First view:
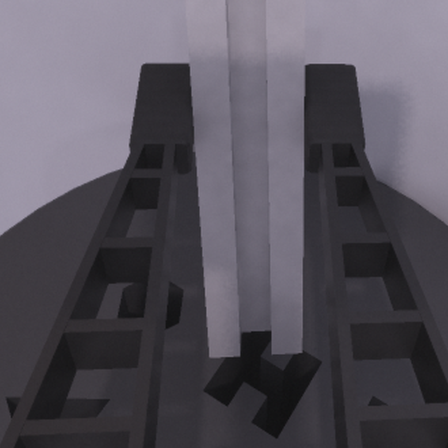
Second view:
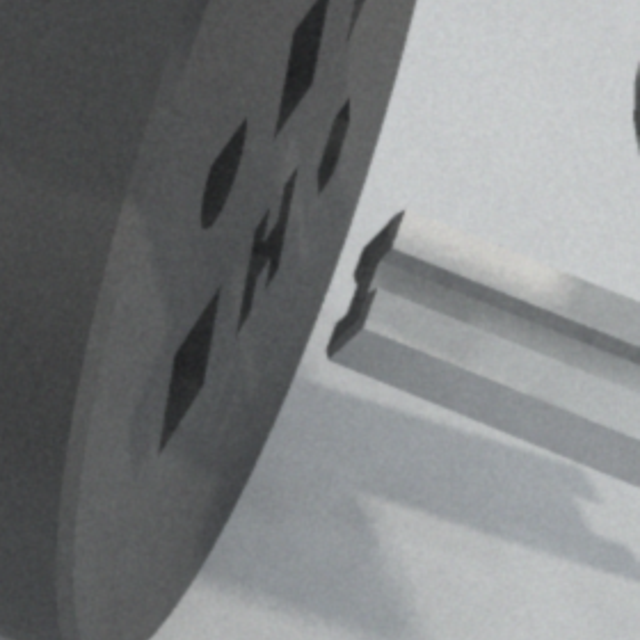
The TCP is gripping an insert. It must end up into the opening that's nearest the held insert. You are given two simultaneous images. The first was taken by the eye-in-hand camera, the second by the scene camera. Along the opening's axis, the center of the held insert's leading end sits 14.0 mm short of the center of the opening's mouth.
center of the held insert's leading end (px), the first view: (256, 322)
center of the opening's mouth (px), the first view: (263, 376)
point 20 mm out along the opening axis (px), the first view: (264, 338)
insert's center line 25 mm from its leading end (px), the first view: (253, 240)
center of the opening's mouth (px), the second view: (267, 250)
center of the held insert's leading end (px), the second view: (359, 283)
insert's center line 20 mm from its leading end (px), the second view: (482, 333)
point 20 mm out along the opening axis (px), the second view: (393, 290)
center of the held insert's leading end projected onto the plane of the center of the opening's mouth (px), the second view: (273, 256)
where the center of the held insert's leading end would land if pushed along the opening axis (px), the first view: (256, 349)
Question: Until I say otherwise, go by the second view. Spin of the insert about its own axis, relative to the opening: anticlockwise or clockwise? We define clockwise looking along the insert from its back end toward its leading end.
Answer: anticlockwise
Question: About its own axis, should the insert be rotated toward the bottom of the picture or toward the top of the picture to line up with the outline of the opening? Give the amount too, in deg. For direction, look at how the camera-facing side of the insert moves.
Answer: 34 degrees up
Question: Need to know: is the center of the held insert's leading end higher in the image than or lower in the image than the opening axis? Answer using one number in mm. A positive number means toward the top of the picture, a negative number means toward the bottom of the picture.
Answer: -0.6
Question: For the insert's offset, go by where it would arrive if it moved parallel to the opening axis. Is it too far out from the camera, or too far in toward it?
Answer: Too far out from the camera, 6.9 mm.
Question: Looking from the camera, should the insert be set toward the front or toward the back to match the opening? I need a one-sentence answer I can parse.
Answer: It should be set toward the front.
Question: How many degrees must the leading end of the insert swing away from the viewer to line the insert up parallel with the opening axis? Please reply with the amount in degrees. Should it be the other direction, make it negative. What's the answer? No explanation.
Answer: 16
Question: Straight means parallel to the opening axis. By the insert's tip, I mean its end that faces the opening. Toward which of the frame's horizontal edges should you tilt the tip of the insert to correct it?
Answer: Toward the bottom edge
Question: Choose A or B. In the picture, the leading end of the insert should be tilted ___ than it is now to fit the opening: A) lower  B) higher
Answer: A
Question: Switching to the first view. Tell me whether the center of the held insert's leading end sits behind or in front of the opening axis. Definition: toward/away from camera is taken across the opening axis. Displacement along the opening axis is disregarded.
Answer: behind
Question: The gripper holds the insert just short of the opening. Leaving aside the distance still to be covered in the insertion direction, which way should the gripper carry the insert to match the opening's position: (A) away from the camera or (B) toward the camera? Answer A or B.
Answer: B
